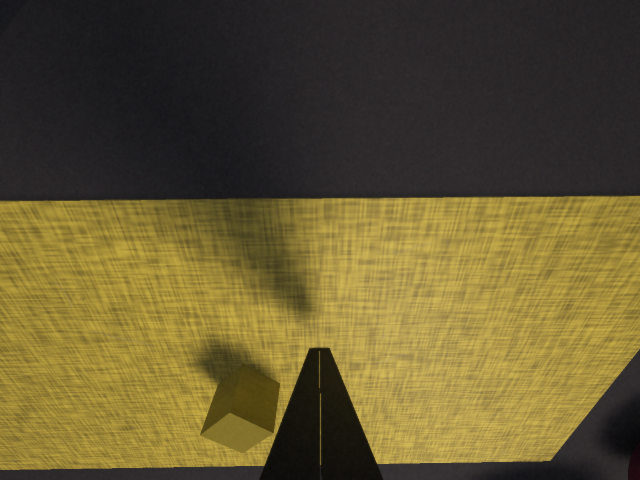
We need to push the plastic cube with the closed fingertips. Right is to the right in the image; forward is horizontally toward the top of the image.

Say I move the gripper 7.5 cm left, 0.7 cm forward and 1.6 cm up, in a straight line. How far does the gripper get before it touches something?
All the way
